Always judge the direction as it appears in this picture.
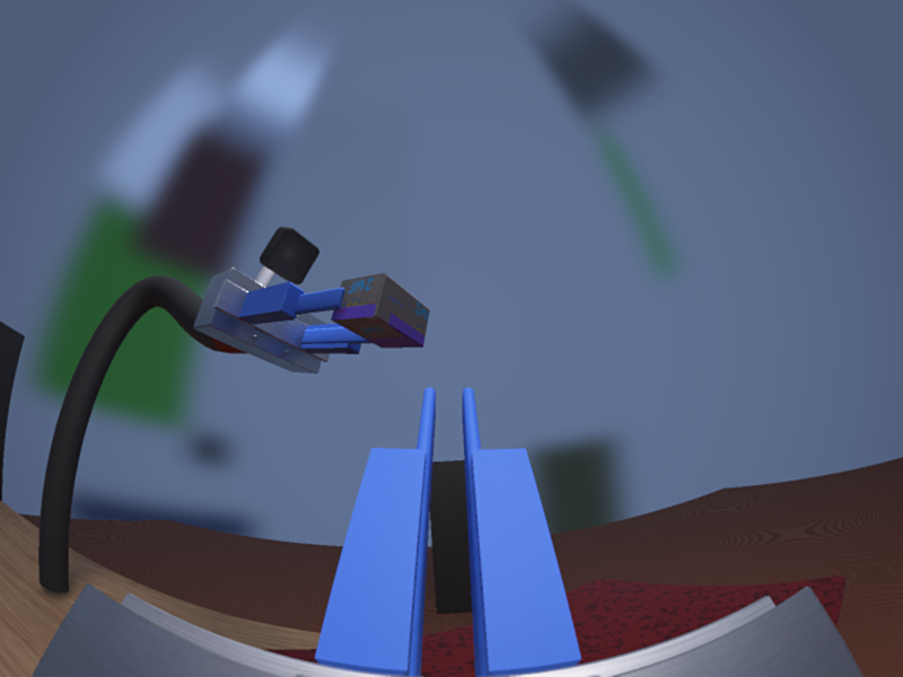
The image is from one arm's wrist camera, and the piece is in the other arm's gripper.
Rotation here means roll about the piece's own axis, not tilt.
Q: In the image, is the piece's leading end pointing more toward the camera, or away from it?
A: Toward
